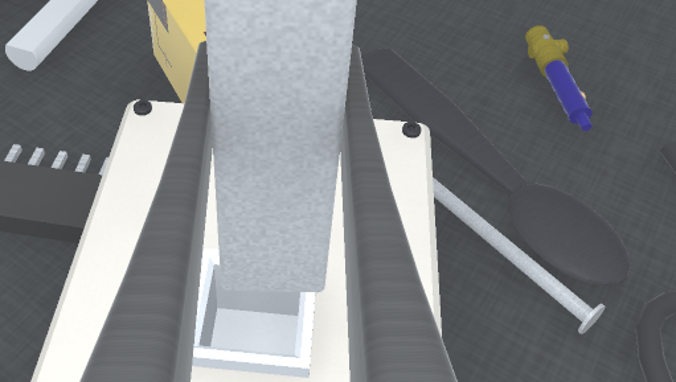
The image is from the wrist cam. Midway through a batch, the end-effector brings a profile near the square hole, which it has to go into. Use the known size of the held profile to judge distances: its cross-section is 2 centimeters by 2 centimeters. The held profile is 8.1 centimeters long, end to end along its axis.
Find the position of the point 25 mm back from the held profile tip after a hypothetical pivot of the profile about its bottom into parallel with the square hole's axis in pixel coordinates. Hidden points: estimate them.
(275, 164)
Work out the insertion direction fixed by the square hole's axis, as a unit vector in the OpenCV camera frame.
[-0.02, 0.73, 0.68]
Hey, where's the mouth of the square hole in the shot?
(252, 304)
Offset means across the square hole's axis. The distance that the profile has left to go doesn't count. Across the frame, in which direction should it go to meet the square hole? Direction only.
left
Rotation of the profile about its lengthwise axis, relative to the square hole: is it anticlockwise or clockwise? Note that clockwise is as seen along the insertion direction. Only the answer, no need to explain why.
Anticlockwise
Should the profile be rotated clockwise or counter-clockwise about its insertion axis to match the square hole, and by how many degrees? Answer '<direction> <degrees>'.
clockwise 4.7
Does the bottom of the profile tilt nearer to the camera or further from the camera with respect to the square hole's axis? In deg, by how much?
Further, 1.0 degrees
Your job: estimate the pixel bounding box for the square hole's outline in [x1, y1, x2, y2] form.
[198, 261, 302, 352]
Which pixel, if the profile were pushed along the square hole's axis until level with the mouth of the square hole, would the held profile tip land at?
(272, 307)
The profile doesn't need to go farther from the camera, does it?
Yes, it does.
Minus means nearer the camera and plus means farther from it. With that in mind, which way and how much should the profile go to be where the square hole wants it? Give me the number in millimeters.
+1 mm
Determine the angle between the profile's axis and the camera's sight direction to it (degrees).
34.5 degrees
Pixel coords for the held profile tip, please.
(273, 247)
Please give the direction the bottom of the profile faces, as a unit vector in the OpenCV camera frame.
[-0.02, 0.72, 0.69]
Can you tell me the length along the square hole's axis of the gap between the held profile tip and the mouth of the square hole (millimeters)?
22 mm
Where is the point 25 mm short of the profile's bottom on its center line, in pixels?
(276, 165)
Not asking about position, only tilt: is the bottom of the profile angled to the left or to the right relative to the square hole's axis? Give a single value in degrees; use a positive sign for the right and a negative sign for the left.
-0.2
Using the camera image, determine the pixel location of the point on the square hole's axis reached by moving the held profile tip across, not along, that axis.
(251, 244)
